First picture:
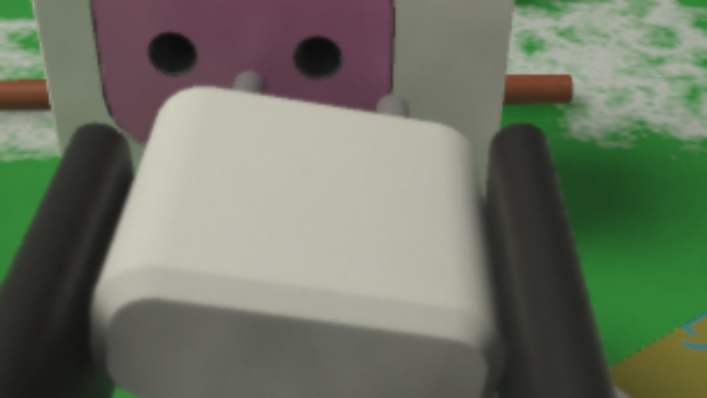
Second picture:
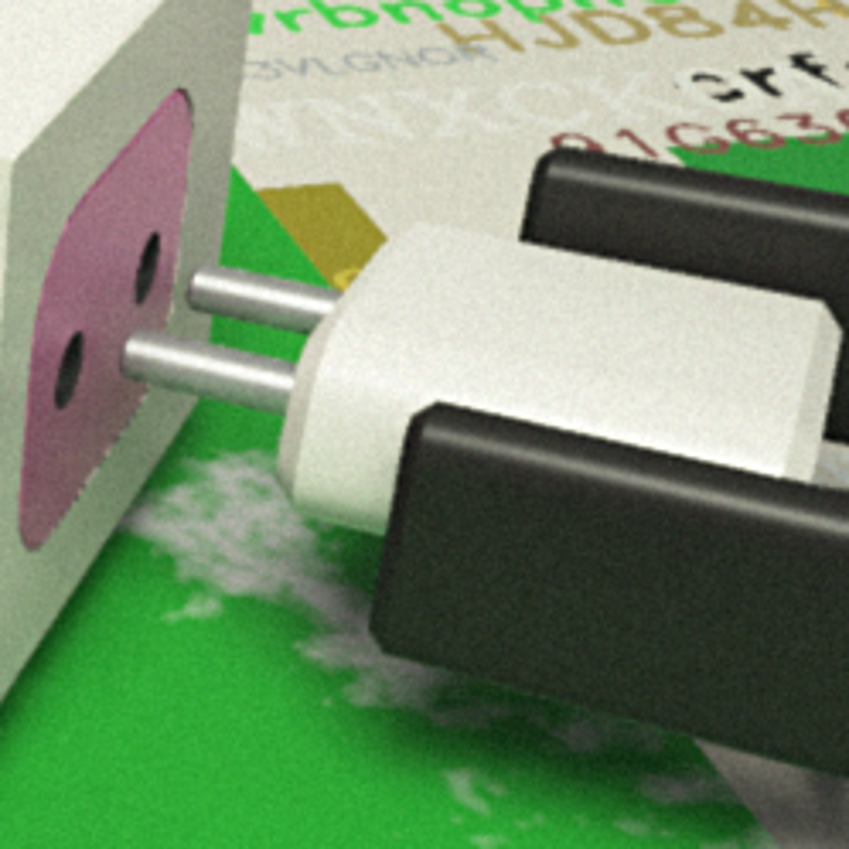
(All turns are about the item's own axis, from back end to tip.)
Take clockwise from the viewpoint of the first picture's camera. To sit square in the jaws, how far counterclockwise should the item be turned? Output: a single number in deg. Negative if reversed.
10
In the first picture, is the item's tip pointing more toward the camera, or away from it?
away
